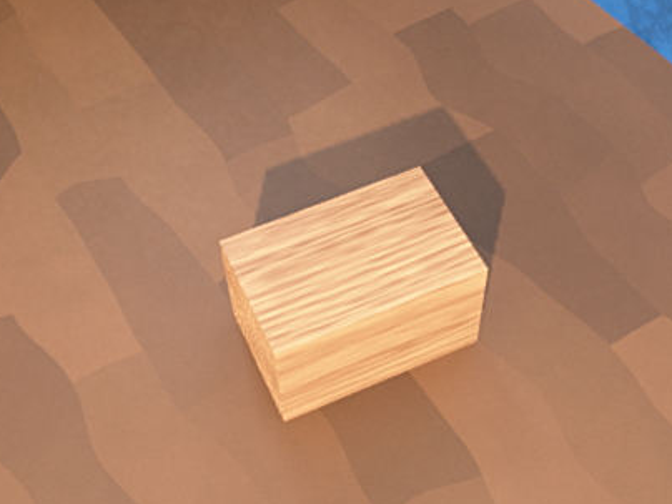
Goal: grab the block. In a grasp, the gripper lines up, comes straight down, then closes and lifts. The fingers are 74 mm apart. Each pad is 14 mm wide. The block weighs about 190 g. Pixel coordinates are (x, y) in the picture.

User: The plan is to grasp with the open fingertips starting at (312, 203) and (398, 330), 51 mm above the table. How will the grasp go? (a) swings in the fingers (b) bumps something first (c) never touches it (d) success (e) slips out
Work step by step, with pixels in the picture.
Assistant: Way in: clear.
The fingers overlap it by 6 mm from their tips.
Width at the pads: 61 mm
Once gripped, the pads press on it head-on.
Weight: about 190 g
Center of mass: (352, 292), 2 mm horizontally from the middle of where it's gripped
The pads can hold that.
Answer: d
